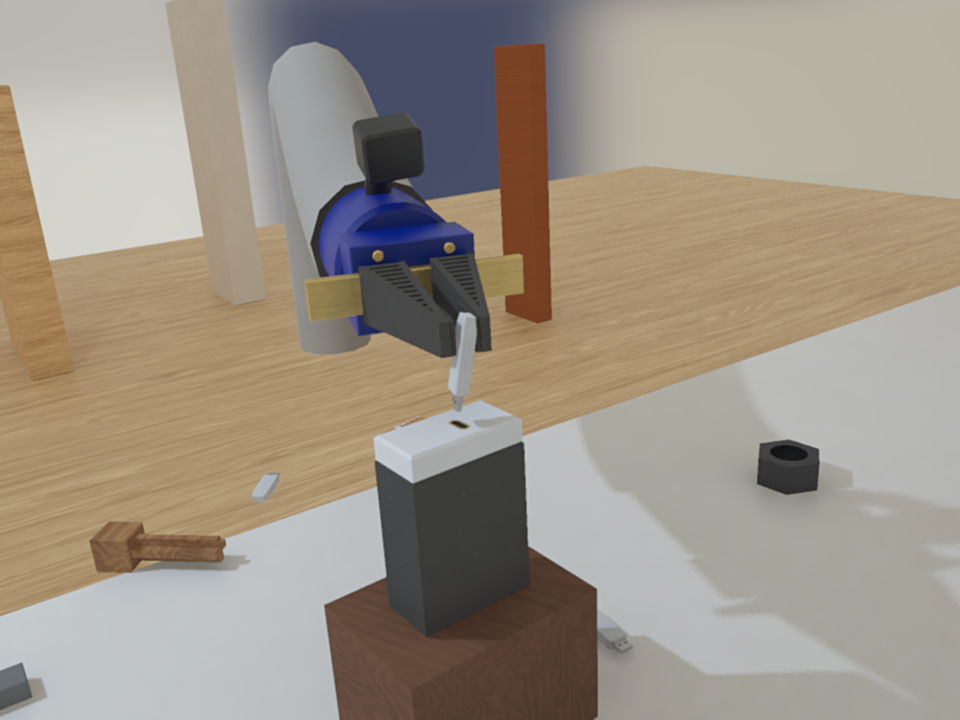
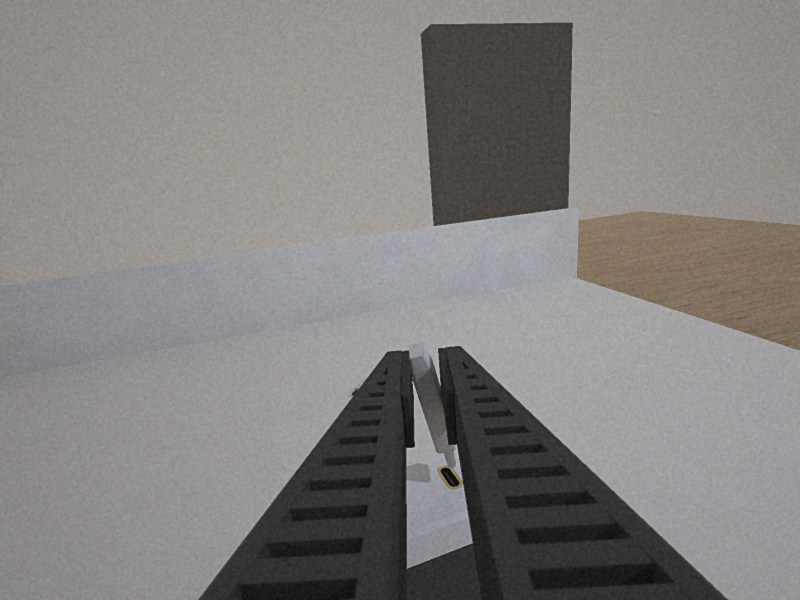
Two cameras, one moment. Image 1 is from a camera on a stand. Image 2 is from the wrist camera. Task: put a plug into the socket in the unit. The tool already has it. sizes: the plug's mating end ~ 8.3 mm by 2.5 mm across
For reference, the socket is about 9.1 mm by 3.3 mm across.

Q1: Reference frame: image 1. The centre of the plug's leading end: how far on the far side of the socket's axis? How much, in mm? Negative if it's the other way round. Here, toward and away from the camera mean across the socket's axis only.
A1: 0.1

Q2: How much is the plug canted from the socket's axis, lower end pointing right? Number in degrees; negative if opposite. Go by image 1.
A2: -10

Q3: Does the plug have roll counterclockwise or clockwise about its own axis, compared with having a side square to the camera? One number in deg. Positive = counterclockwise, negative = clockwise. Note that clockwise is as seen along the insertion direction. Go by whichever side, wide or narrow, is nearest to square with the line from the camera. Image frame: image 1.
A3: 17

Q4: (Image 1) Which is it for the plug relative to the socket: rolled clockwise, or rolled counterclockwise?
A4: clockwise

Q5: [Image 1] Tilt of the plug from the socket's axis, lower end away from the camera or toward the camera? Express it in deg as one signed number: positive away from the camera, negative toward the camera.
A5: -6

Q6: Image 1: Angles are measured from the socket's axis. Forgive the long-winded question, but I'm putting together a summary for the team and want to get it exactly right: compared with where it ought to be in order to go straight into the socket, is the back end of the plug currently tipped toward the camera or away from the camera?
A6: Away
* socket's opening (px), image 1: [459, 424]
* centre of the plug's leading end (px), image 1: [456, 408]
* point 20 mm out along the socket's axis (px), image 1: [456, 377]
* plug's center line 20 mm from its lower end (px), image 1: [462, 359]
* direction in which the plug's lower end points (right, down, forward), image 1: [-0.12, 0.96, 0.23]
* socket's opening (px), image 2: [449, 476]
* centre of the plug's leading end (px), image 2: [451, 458]
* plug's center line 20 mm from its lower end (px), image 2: [433, 403]
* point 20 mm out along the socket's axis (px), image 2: [445, 419]
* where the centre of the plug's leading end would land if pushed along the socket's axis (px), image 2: [452, 477]
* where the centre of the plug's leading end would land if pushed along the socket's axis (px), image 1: [457, 424]

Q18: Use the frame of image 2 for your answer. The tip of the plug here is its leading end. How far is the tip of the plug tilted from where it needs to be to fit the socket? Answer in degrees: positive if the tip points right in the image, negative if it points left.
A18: +11°

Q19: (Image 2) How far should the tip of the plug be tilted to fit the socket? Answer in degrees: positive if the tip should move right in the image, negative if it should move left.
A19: -11°
